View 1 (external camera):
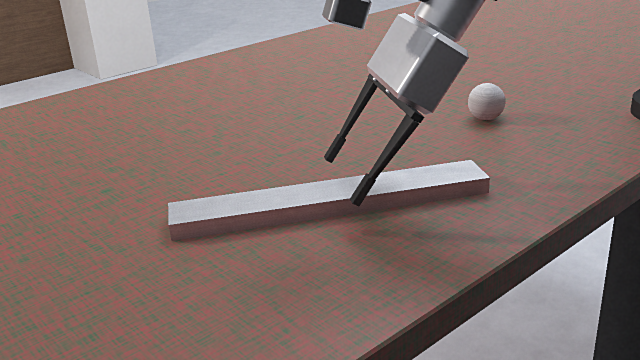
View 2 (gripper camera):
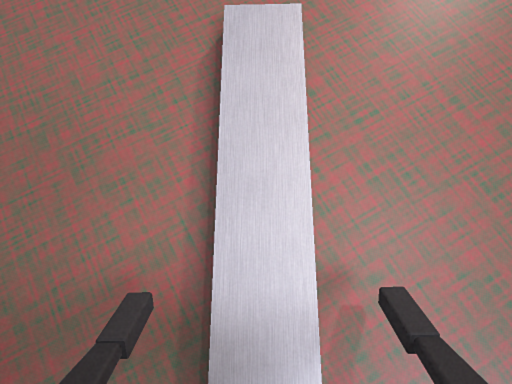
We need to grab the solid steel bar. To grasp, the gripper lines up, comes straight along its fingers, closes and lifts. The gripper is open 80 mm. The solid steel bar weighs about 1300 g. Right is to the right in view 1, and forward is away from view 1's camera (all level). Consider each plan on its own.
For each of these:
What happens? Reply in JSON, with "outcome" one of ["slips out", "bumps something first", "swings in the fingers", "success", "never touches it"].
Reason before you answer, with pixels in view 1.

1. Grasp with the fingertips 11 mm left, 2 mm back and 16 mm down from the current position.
Open fingertips: (318, 179) and (340, 219)
Their height above the table: 8 mm
Way in: clear.
The fingers overlap it by 10 mm from their tips.
Width at the pads: 39 mm
Once gripped, the pads press on it head-on.
Weight: about 1300 g
Center of mass: (330, 197)
The pads can hold that.
Answer: {"outcome": "success"}

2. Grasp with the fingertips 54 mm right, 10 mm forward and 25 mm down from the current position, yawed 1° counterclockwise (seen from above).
Open fingertips: (387, 179) and (419, 218)
Their height above the table: -2 mm
Way in: a finger hits the table at (425, 215).
Answer: {"outcome": "bumps something first"}

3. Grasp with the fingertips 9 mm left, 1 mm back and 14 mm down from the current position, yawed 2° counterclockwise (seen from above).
Open fingertips: (318, 177) and (343, 216)
Their height above the table: 9 mm
Way in: clear.
The fingers overlap it by 9 mm from their tips.
Width at the pads: 40 mm
Once gripped, the pads press on it head-on.
Weight: about 1300 g
Center of mass: (330, 197)
The pads can hold that.
Answer: {"outcome": "success"}

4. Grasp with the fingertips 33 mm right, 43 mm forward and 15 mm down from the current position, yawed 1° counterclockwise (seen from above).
Open fingertips: (362, 156) and (390, 191)
Their height above the table: 8 mm
Way in: a finger hits the solid steel bar at (403, 186).
Answer: {"outcome": "bumps something first"}

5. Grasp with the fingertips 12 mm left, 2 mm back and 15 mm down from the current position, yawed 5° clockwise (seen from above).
Open fingertips: (320, 178) and (334, 219)
Their height above the table: 8 mm
Way in: clear.
The fingers overlap it by 10 mm from their tips.
Width at the pads: 40 mm
Once gripped, the pads press on it about 5° from head-on.
Weight: about 1300 g
Center of mass: (330, 197)
The pads can hold that.
Answer: {"outcome": "success"}
